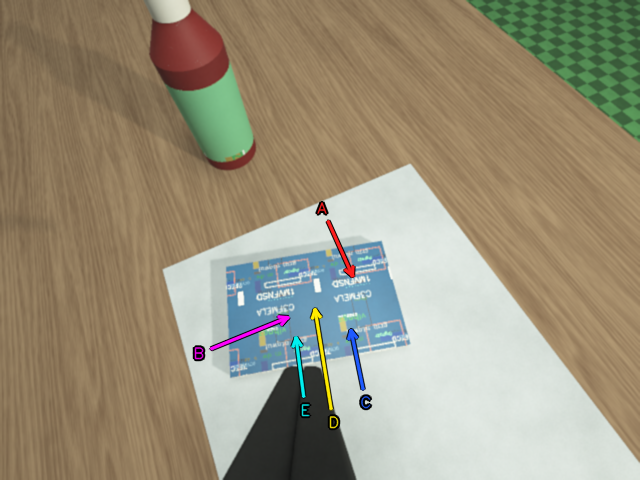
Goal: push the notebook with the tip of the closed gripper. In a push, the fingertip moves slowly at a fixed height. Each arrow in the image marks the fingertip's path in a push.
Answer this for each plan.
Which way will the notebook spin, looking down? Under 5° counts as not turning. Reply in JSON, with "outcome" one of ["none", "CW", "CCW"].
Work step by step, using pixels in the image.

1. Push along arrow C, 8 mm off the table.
Center of mass: [312, 304]
Path: [362, 388] to [351, 330]
Looking along the push, its line passes 28 mm right of the center of mass.
Pushing on the right turns it counterclockwise.
Answer: {"outcome": "CCW"}
